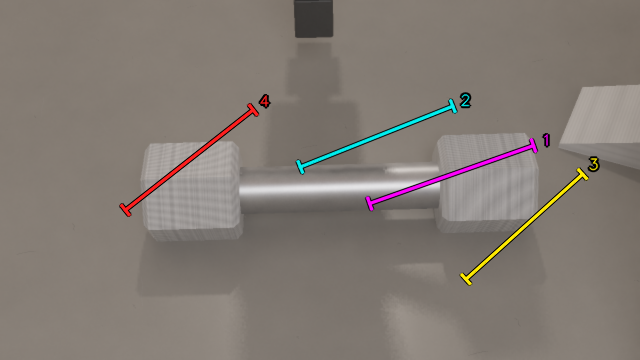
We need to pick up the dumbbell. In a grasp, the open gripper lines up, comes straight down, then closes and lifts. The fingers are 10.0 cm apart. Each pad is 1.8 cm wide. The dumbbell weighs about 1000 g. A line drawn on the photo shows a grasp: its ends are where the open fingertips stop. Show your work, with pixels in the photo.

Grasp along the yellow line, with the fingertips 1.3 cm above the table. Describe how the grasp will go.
Open fingertips: [465, 279] and [582, 174]
Way in: clear.
The fingers overlap it by 3.2 cm from their tips.
They meet a corner or a slope.
That's too steep for friction to hold.
Answer: It slips out as the fingers close.
